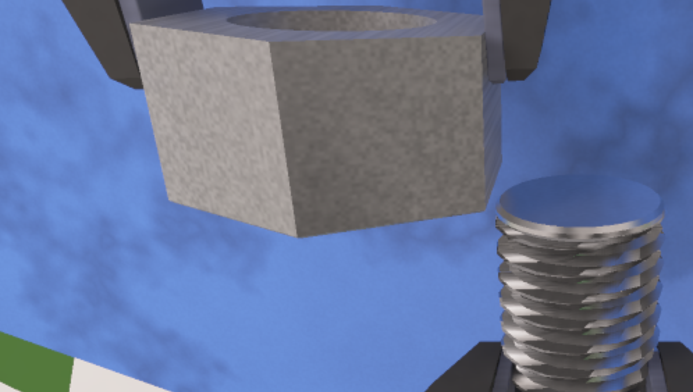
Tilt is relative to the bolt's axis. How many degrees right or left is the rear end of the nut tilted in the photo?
2° right.
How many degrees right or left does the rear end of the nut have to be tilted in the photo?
2° left.
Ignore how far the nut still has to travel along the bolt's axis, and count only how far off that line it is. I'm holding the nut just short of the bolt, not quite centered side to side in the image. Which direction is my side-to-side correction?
Rightward.
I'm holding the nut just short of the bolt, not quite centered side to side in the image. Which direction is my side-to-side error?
Leftward.
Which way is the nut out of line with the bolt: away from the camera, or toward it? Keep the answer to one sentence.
It is out of line away from the camera.
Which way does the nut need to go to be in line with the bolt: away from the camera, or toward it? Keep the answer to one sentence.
It needs to go toward the camera.
